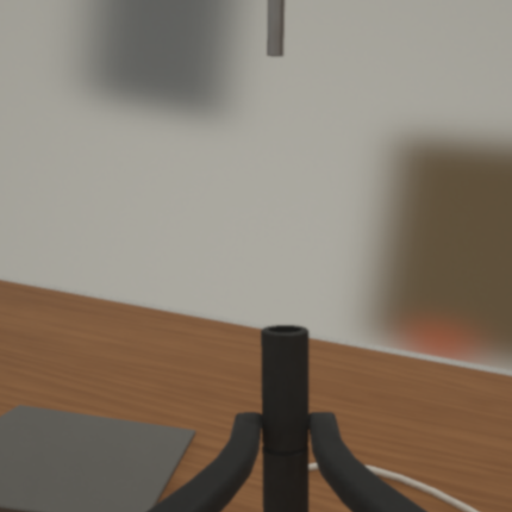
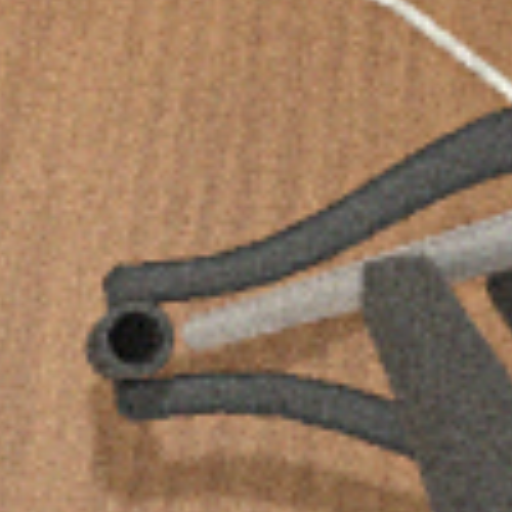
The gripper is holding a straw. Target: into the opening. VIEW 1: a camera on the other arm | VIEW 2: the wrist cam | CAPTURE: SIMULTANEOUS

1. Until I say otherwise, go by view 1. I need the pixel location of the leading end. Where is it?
(275, 55)

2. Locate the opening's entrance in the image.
(284, 329)

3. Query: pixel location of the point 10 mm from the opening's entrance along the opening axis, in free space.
(284, 291)

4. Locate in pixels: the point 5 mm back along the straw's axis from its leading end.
(275, 32)

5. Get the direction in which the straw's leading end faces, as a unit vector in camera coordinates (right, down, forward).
[-0.02, 0.95, 0.32]

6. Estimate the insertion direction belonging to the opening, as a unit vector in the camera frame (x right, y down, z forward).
[0.01, 0.99, 0.13]

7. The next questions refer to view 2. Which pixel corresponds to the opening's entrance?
(135, 338)

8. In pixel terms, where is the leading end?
(198, 332)

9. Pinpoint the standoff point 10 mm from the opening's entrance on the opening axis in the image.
(139, 336)

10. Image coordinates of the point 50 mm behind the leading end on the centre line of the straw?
(357, 285)

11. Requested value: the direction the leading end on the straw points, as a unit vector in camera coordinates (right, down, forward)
[-0.27, 0.10, 0.96]

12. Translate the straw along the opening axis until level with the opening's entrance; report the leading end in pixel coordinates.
(156, 348)

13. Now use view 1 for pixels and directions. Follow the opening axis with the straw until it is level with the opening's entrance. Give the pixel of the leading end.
(277, 331)

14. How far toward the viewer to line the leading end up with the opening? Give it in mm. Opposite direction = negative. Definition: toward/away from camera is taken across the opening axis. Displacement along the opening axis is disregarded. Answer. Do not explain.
-3

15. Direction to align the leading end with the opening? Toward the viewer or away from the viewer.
away

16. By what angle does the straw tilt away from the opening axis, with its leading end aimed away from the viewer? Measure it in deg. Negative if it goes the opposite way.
12

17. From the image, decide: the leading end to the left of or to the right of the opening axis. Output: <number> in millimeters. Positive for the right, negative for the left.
-2

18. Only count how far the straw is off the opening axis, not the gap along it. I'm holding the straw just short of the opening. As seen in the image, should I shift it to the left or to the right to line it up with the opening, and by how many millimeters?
To the right, 2 mm

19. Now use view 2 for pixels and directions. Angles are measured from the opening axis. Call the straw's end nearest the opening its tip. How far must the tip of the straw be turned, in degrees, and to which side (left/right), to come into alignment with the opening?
11 degrees, right

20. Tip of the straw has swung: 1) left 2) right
1
